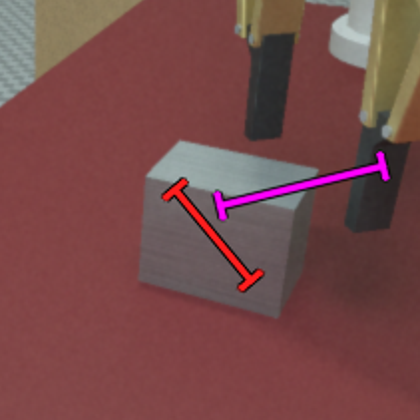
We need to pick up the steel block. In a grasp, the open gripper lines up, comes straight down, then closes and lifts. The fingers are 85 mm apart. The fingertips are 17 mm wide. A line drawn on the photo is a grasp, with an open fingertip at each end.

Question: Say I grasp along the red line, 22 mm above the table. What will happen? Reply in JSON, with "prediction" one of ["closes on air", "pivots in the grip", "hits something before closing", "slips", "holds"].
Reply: {"prediction": "pivots in the grip"}
